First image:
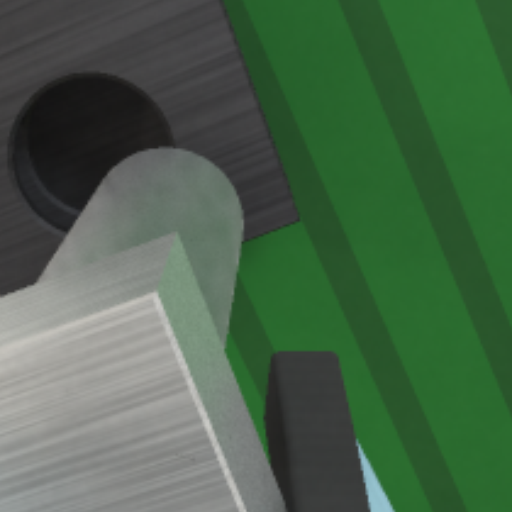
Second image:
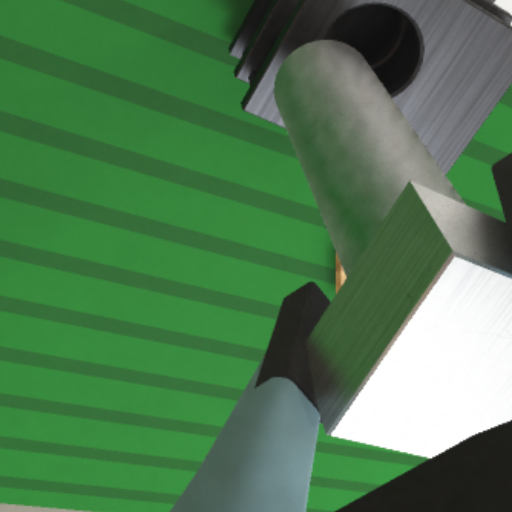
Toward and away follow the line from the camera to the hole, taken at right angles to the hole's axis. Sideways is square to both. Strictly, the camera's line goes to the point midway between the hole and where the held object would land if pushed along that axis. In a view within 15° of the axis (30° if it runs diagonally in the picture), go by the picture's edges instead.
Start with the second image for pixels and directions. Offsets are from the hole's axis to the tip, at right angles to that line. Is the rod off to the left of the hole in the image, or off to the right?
It's off to the left.
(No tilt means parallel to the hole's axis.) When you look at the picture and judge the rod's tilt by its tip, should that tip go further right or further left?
The tip should go further right.
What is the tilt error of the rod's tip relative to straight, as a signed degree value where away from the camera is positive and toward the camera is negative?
+3°
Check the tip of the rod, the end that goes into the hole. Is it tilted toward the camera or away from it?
Away from it
